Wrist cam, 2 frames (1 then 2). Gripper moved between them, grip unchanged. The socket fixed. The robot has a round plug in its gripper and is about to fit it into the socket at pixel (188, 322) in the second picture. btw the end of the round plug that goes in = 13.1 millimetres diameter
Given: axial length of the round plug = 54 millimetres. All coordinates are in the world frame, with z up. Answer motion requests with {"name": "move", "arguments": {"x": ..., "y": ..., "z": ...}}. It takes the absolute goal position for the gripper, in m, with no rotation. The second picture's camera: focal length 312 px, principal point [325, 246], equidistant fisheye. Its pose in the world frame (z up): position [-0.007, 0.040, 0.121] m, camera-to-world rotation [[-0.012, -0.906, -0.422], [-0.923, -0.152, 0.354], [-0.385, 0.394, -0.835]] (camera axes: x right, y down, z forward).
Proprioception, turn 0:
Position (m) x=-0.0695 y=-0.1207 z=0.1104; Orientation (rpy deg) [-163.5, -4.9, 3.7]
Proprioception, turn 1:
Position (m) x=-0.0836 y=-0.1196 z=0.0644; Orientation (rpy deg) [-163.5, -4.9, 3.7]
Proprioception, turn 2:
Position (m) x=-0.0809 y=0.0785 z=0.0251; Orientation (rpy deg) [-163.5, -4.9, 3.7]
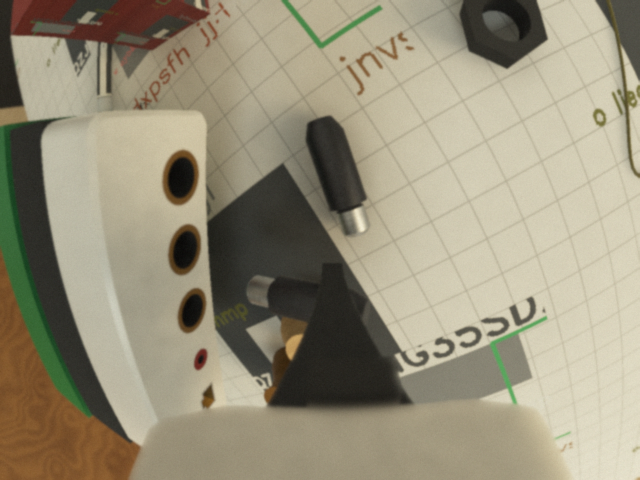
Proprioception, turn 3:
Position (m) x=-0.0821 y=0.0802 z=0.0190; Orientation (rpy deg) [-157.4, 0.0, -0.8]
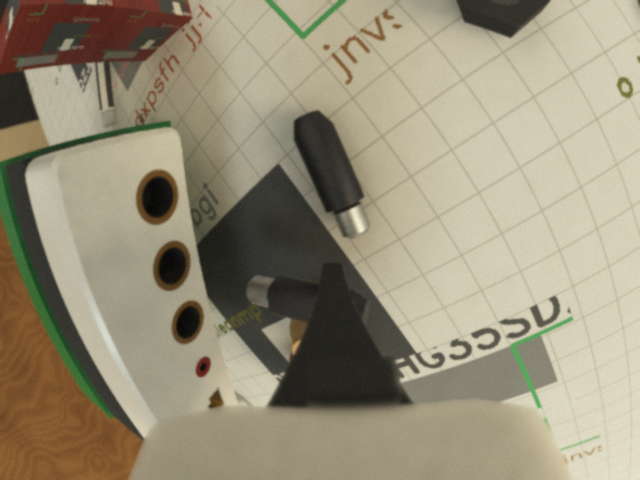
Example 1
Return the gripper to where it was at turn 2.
{"name": "move", "arguments": {"x": -0.0809, "y": 0.0785, "z": 0.0251}}
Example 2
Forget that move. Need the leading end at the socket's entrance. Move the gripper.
{"name": "move", "arguments": {"x": -0.0793, "y": 0.0869, "z": 0.0542}}
